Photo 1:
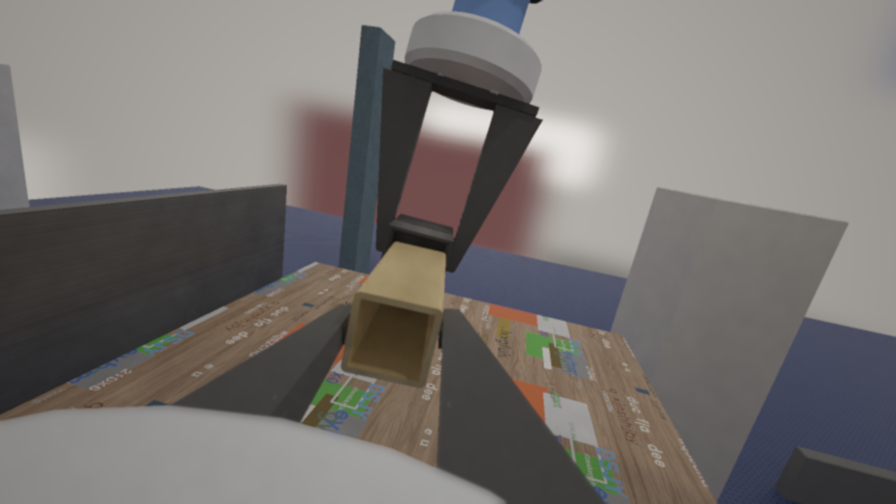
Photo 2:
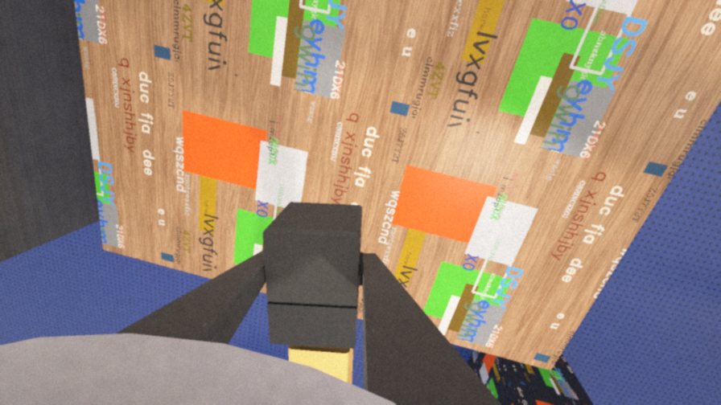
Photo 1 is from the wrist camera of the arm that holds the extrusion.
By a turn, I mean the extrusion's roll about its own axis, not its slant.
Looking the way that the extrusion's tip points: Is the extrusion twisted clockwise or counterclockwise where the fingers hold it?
Clockwise

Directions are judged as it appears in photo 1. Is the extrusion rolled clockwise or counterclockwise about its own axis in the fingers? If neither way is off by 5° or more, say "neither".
Clockwise

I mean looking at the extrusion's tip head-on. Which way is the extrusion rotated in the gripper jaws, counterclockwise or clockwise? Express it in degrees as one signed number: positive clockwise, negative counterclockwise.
-11

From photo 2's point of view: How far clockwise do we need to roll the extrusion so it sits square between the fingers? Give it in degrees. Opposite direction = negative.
11
